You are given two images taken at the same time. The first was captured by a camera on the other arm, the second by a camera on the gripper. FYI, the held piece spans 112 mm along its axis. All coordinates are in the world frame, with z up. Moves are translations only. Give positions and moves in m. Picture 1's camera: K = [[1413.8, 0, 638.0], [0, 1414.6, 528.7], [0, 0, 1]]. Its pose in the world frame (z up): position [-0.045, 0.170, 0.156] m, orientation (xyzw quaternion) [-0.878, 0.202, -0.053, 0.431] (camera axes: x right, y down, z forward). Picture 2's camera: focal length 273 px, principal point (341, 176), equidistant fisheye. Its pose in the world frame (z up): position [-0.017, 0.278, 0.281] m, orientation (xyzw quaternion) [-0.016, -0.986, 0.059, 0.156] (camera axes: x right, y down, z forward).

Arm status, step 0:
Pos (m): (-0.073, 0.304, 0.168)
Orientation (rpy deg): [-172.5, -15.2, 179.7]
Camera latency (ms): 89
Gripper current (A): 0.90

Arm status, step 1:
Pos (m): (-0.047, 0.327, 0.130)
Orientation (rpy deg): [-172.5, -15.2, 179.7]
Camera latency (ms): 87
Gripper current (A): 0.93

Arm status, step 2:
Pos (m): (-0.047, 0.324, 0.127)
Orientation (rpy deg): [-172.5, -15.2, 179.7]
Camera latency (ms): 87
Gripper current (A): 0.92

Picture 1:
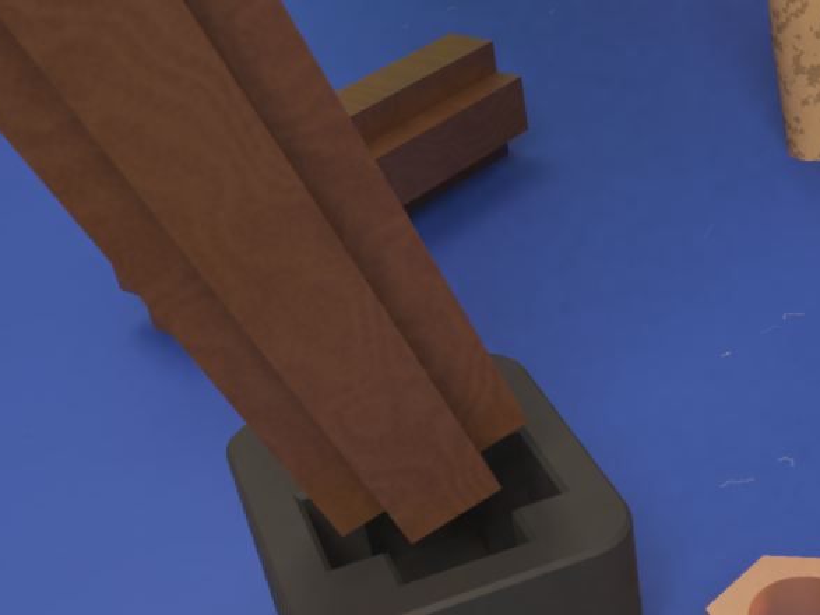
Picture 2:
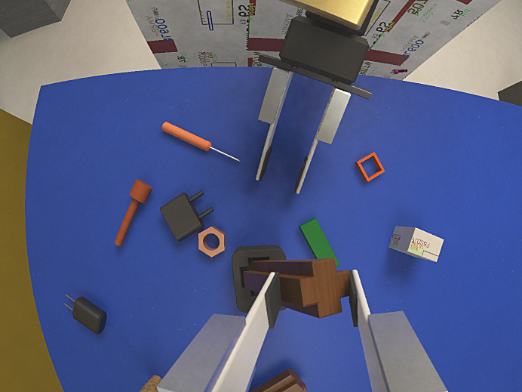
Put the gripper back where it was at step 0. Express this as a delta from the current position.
(-0.026, -0.020, 0.041)

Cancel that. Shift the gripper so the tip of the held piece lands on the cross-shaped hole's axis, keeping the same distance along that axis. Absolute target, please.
(-0.047, 0.325, 0.127)

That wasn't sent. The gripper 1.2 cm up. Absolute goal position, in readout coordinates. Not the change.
(-0.047, 0.324, 0.139)
